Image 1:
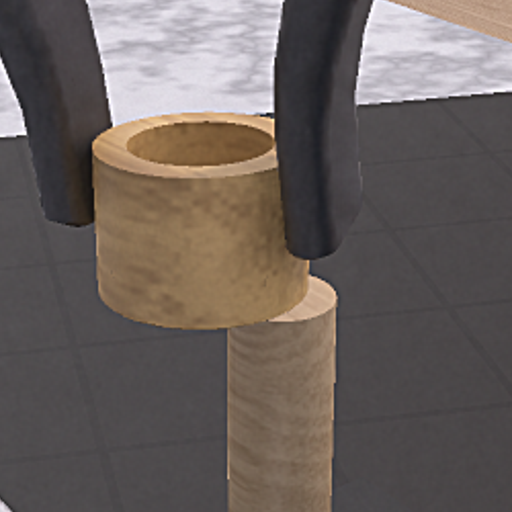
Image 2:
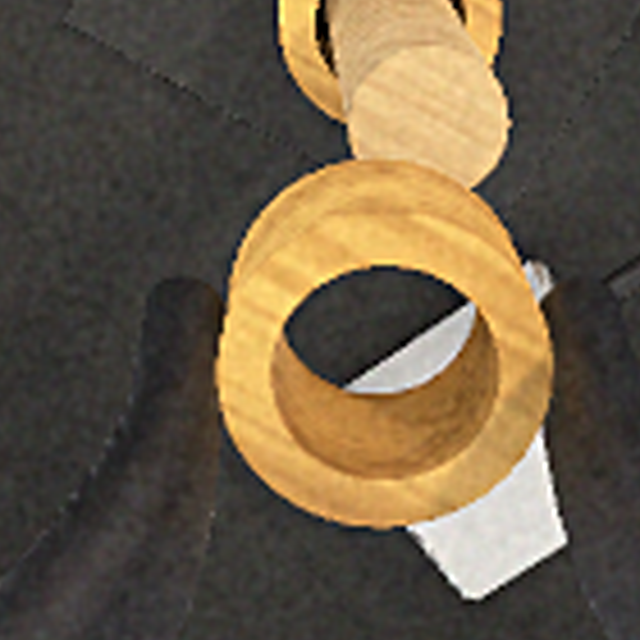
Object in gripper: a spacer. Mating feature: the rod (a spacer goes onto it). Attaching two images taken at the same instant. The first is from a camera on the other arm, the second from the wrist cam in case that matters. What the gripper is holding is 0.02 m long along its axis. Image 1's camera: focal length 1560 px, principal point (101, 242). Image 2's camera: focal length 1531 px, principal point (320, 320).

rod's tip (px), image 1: (281, 295)
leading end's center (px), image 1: (202, 287)
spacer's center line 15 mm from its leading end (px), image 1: (201, 181)
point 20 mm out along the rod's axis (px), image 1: (282, 165)
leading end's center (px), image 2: (376, 300)
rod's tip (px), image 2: (428, 125)
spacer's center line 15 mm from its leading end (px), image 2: (382, 354)
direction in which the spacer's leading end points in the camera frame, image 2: [0.00, -0.32, 0.95]
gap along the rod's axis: 7.4 mm
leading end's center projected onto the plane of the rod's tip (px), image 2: (371, 273)
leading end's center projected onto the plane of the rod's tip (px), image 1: (203, 336)
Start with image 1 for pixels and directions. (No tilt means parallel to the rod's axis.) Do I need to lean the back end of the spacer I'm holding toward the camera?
Yes.
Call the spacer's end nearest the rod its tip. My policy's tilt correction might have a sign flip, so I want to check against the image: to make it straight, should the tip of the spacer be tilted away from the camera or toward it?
The tip should be tilted away from the camera.
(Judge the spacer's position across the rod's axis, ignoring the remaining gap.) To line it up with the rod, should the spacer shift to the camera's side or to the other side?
the other side
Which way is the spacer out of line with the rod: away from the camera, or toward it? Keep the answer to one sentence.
It is out of line toward the camera.
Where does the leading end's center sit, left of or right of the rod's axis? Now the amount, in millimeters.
left, 10.8 mm
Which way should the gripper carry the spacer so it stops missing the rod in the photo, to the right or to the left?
It should carry it to the right.
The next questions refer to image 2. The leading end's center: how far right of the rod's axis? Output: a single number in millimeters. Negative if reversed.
-9.1
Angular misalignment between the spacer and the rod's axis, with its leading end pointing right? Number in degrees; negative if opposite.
+1
